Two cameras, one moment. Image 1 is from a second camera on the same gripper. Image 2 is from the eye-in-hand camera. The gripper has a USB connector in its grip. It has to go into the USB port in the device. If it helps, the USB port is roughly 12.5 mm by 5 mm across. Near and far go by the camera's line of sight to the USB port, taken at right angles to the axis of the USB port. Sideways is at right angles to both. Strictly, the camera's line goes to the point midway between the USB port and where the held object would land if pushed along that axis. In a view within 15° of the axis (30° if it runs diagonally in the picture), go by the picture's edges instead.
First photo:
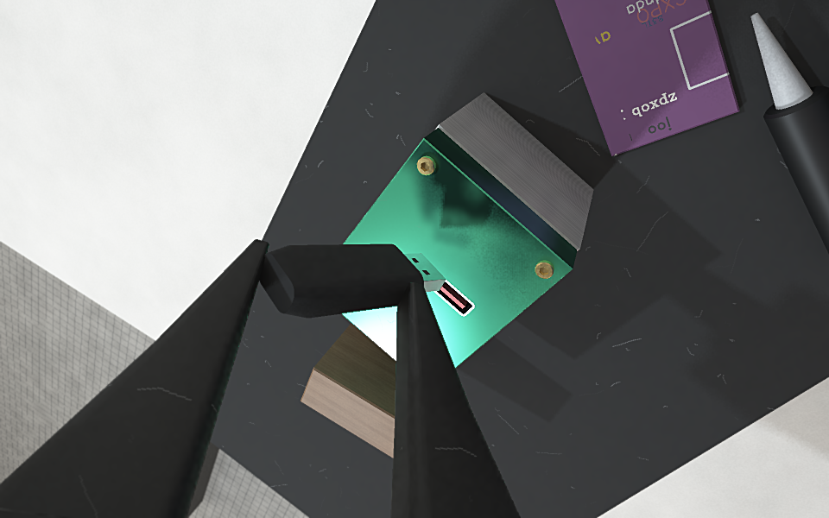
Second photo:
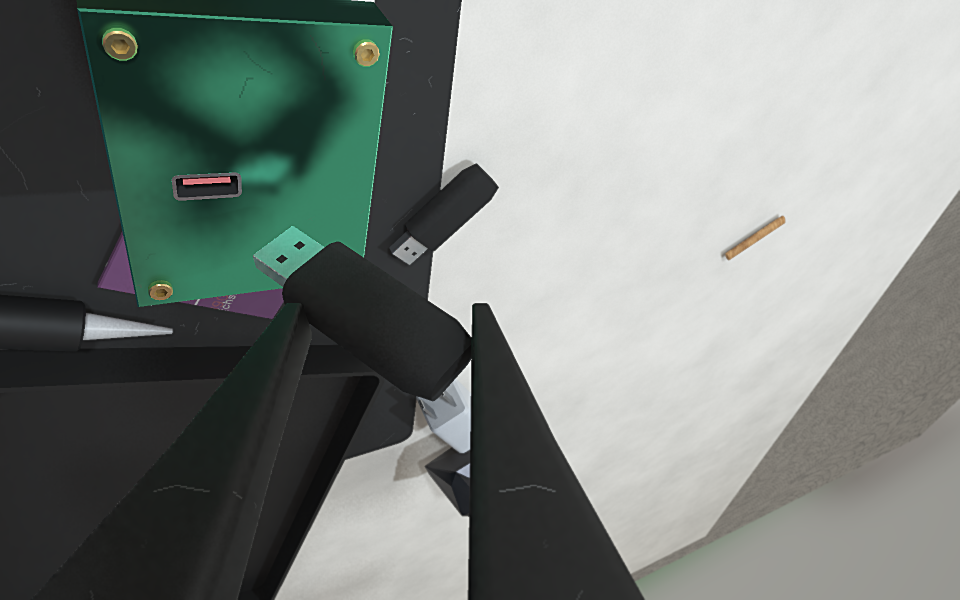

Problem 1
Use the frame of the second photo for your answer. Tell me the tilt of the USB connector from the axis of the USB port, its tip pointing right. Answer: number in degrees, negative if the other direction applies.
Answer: -30

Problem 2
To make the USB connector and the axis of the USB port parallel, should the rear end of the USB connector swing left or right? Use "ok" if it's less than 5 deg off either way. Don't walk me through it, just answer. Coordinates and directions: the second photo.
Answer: left

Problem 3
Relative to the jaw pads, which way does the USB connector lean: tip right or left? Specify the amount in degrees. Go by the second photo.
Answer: left, 54 deg

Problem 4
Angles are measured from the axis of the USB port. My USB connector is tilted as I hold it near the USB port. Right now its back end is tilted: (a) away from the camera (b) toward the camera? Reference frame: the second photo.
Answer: a

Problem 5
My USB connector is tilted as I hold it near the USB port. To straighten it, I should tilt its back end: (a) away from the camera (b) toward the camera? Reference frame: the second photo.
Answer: b

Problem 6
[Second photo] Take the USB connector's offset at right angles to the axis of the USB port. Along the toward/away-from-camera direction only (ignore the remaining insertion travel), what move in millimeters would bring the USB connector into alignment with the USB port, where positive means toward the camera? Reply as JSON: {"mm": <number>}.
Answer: {"mm": 11}

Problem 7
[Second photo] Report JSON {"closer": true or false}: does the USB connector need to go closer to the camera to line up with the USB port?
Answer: {"closer": true}

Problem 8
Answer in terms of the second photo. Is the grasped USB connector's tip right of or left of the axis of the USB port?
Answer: right

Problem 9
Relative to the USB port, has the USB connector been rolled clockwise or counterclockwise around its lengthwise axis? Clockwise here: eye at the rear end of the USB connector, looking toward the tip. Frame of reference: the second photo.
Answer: counterclockwise

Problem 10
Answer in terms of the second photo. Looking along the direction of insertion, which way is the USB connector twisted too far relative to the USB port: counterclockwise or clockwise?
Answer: counterclockwise
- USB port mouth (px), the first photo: (453, 297)
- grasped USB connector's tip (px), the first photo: (430, 271)
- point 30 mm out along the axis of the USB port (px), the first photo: (421, 351)
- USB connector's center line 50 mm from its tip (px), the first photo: (281, 282)
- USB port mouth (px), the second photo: (207, 186)
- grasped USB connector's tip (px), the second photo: (274, 246)
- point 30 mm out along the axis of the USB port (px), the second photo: (231, 276)
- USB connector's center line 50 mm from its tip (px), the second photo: (448, 367)
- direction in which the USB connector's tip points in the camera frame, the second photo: [-0.81, -0.52, 0.29]
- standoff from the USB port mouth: 11 mm
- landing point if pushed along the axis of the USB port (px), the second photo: (263, 215)
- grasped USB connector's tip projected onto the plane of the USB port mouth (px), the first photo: (442, 254)
